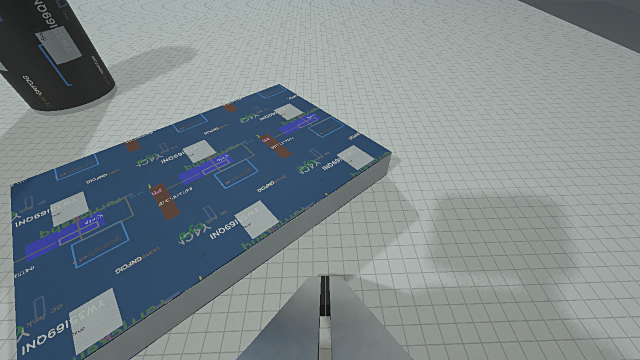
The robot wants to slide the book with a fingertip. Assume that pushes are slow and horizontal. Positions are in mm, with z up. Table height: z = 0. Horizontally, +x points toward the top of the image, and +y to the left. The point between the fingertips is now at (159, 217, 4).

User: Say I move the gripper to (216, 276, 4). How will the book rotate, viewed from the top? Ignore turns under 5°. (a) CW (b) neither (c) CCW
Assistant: b
